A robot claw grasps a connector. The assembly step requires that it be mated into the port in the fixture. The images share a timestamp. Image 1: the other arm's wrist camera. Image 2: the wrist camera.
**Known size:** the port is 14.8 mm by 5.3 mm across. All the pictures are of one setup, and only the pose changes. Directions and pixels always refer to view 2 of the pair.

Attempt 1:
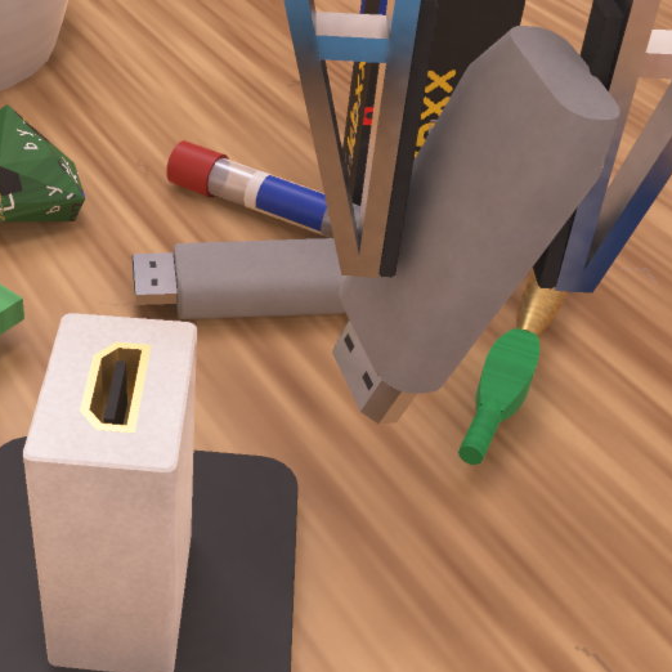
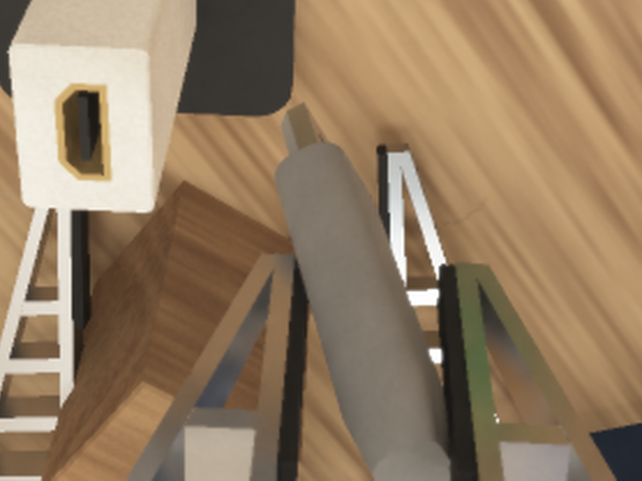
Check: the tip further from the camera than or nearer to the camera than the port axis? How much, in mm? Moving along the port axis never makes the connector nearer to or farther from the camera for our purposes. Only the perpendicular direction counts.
7.8 mm nearer
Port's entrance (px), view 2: [82, 132]
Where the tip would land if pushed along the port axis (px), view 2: [309, 130]

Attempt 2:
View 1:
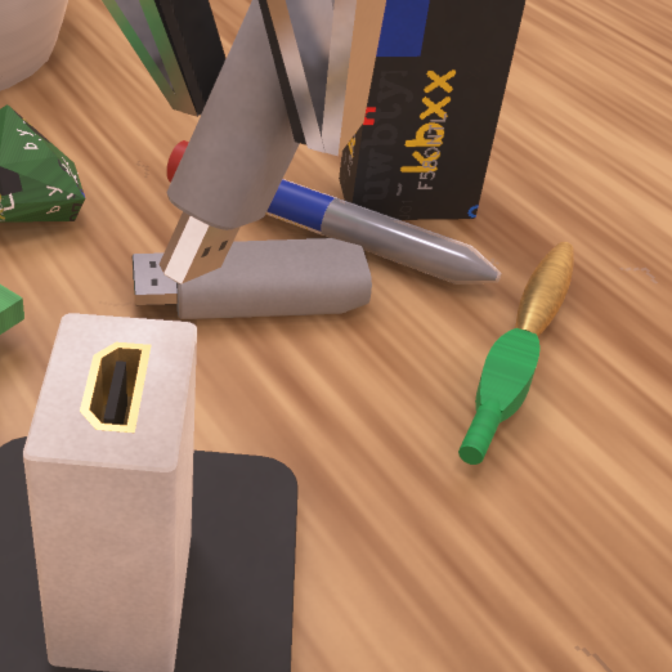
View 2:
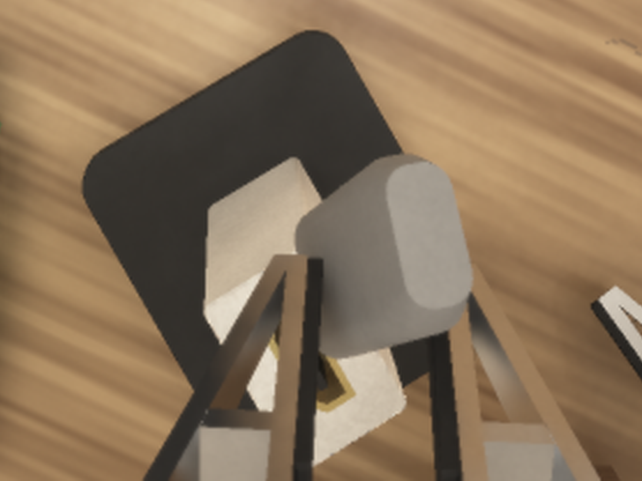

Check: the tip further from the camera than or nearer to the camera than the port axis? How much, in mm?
13.9 mm nearer
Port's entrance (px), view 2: [306, 359]
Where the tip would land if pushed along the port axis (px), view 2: [314, 260]

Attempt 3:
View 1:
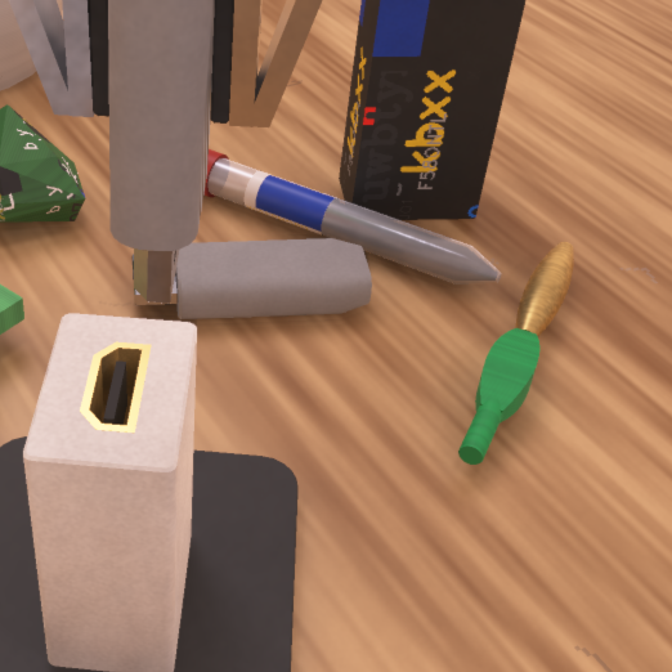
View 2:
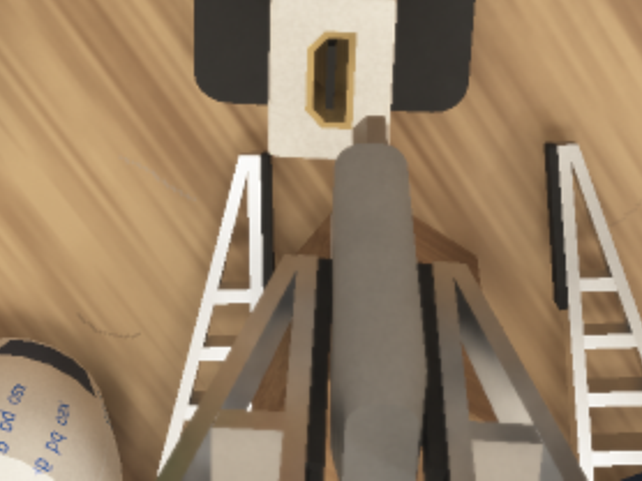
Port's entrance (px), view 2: [330, 80]
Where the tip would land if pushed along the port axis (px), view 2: [367, 81]

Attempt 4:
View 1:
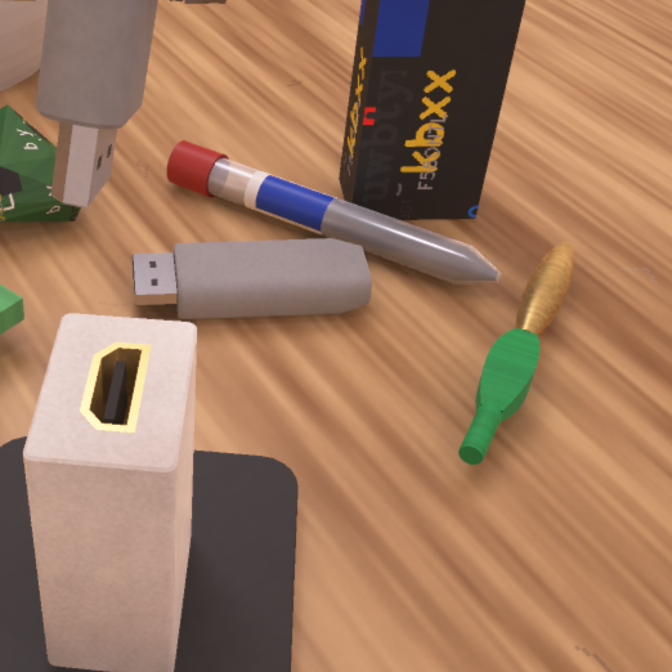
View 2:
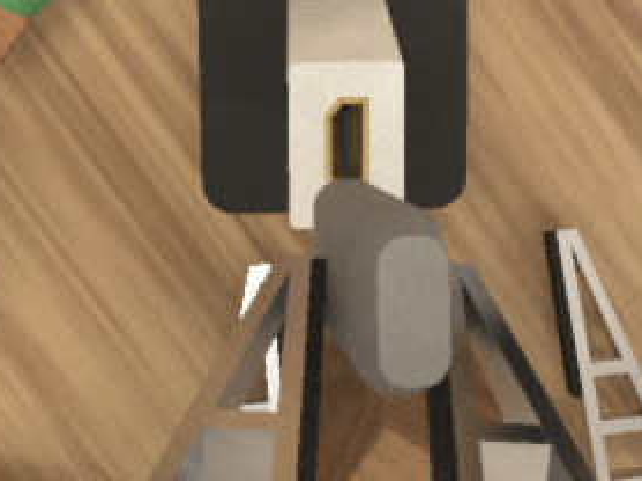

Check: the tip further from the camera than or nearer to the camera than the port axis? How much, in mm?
0.6 mm further
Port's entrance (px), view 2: [346, 146]
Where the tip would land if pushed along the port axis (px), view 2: [328, 152]

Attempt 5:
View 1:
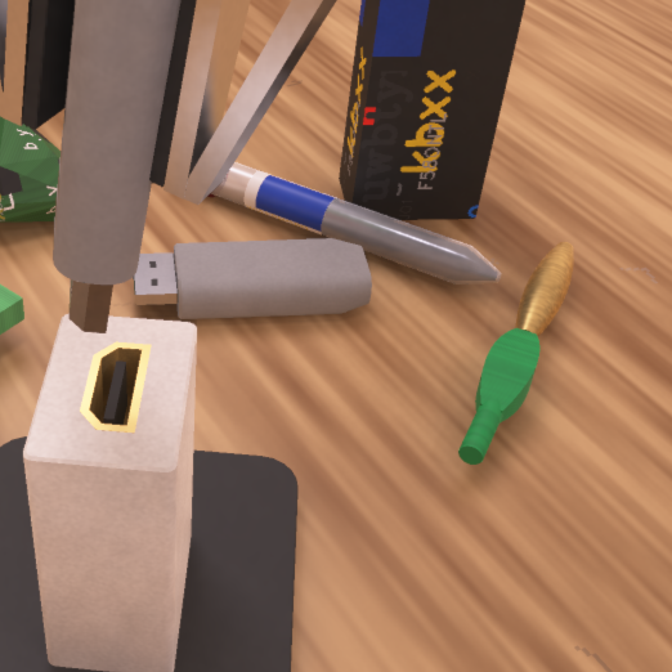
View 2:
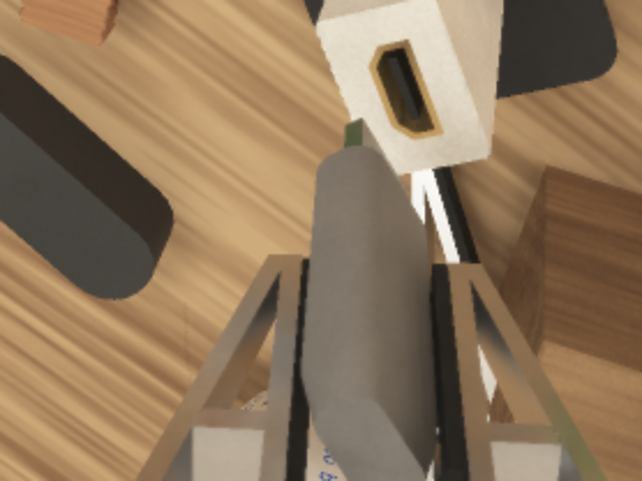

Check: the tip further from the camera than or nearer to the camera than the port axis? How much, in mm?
1.9 mm further
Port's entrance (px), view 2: [403, 92]
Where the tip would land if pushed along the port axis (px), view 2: [386, 98]

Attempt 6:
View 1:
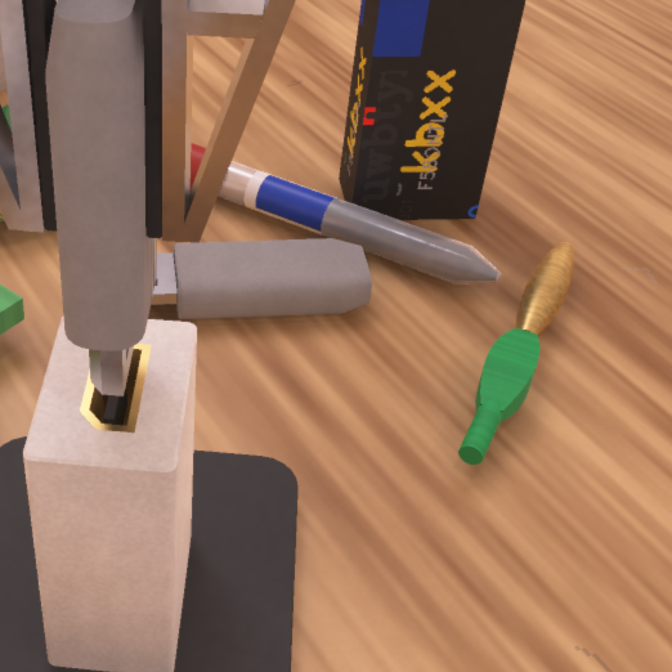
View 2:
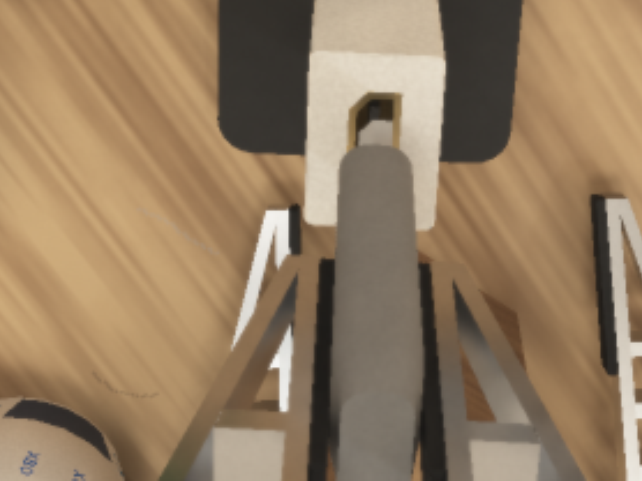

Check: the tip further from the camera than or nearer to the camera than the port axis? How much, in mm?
0.0 mm
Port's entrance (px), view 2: [373, 144]
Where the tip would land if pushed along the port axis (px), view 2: [373, 144]
